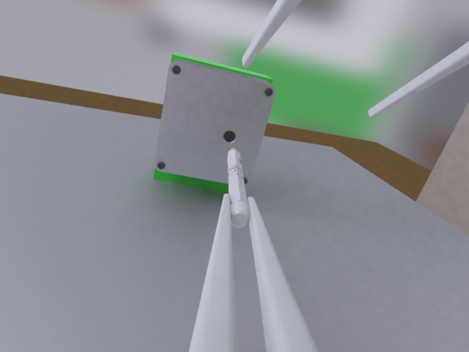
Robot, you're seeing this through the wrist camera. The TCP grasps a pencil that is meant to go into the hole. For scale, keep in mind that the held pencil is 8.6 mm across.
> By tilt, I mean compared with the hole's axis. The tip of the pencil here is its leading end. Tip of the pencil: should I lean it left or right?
Left.
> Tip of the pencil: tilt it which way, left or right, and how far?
2° to the left
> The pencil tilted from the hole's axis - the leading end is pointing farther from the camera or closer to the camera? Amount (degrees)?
1° farther
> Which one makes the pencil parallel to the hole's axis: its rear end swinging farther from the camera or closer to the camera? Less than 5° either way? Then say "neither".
neither
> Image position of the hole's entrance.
(229, 136)
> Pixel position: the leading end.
(232, 146)
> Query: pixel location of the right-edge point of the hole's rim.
(235, 135)
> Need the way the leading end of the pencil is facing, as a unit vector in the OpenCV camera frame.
[-0.03, -0.40, 0.92]
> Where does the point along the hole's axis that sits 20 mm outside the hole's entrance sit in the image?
(231, 144)
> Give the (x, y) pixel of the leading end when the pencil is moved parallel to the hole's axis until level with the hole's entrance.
(230, 137)
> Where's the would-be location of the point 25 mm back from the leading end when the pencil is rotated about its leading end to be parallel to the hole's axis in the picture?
(235, 159)
